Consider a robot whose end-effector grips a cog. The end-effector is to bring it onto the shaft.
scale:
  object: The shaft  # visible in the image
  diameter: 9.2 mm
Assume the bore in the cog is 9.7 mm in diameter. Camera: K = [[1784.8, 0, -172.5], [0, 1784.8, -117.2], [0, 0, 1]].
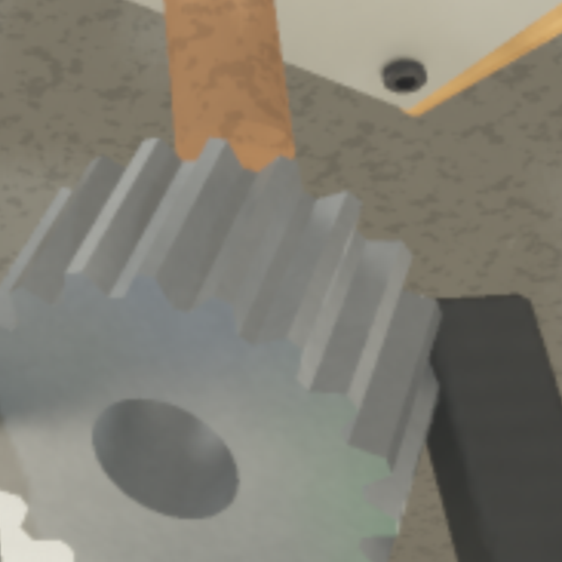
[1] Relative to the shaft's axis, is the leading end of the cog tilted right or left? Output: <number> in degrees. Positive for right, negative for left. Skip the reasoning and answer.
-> 19.7
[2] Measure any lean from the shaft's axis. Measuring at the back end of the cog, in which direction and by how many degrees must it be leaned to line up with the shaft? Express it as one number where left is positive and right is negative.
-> -19.7°
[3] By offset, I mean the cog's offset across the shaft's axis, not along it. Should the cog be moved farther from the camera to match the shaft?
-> Yes
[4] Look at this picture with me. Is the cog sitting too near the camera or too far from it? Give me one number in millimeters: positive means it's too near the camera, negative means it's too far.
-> +7 mm
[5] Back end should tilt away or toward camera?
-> away
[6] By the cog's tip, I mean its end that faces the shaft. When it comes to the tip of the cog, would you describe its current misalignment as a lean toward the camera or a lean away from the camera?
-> Away
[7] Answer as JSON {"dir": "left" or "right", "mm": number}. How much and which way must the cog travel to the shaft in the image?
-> {"dir": "right", "mm": 1}
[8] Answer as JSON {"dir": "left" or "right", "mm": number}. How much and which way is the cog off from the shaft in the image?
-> {"dir": "left", "mm": 1}
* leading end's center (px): [232, 311]
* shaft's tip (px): [236, 167]
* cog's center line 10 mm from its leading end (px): [188, 405]
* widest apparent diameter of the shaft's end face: 86 px
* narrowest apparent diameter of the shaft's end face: 46 px
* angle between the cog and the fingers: 38.6°
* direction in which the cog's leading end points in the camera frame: [0.46, -0.44, 0.77]
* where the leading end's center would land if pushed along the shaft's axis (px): [213, 122]
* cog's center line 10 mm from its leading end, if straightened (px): [245, 447]
